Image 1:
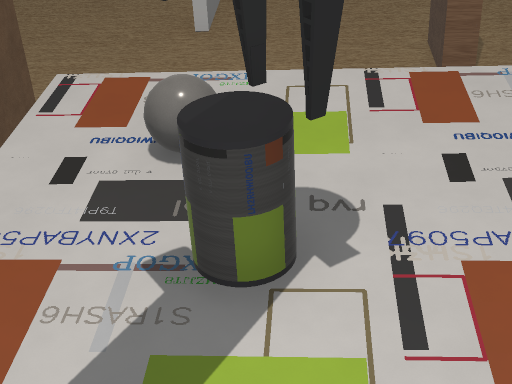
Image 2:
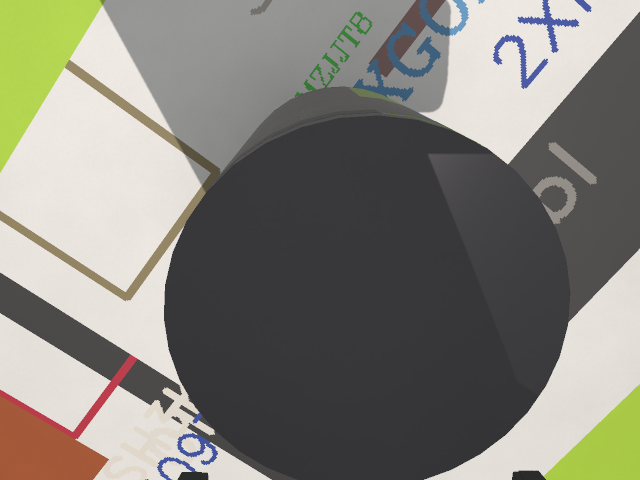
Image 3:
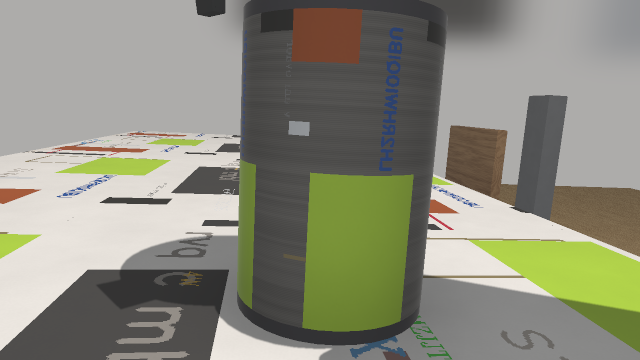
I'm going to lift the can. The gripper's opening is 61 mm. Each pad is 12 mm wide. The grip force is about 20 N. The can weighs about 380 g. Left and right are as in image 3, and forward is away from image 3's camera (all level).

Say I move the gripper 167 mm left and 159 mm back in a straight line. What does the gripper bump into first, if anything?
The can
